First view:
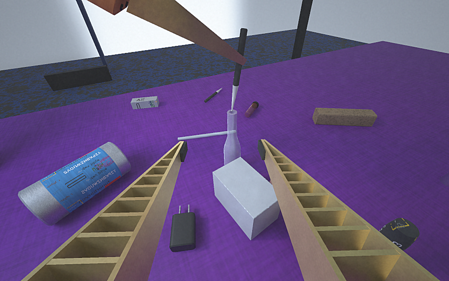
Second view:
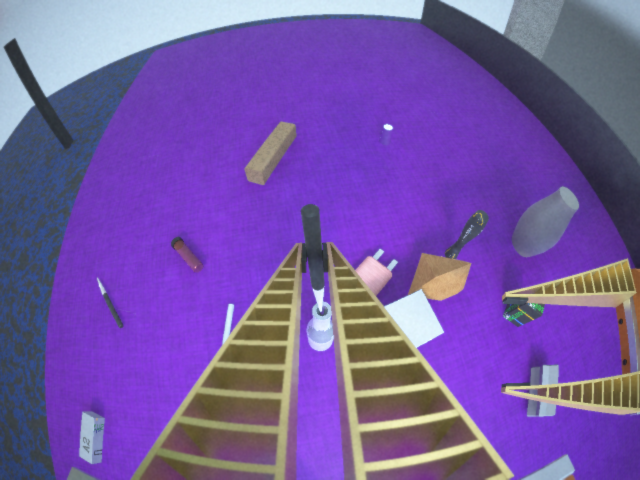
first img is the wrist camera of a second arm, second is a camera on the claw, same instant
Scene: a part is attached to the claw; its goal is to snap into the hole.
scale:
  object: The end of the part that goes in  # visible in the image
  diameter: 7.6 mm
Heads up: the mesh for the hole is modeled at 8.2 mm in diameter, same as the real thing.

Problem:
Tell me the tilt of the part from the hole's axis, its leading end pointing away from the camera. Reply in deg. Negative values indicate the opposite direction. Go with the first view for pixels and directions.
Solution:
-6
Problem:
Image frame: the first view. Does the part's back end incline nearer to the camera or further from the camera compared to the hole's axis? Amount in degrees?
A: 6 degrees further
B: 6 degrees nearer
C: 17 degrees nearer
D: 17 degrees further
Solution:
A
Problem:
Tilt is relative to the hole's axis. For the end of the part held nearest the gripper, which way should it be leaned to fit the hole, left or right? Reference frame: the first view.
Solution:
left
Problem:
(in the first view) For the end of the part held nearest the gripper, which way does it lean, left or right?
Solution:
right
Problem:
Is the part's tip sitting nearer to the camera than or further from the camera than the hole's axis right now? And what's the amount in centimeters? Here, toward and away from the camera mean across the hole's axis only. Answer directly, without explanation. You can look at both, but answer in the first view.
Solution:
0.10 cm further
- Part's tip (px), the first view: (231, 110)
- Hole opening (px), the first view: (232, 112)
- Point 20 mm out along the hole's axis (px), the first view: (232, 98)
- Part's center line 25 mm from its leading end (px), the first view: (234, 93)
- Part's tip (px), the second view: (320, 310)
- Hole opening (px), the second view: (322, 310)
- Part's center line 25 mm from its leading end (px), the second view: (318, 293)
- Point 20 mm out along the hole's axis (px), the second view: (322, 302)
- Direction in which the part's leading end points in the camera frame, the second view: [0.06, 0.62, 0.78]
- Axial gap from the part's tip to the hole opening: 0.13 cm
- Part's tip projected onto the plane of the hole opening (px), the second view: (320, 310)
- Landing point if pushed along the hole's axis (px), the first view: (231, 111)
